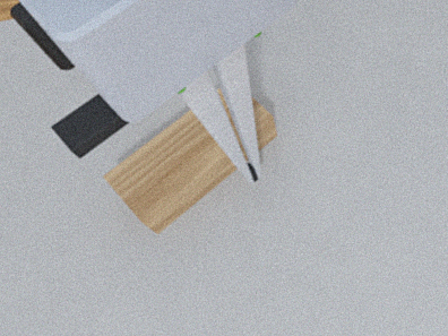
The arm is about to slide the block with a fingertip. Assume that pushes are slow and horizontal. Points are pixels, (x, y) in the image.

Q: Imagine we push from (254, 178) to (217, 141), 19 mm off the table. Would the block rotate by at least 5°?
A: Yes
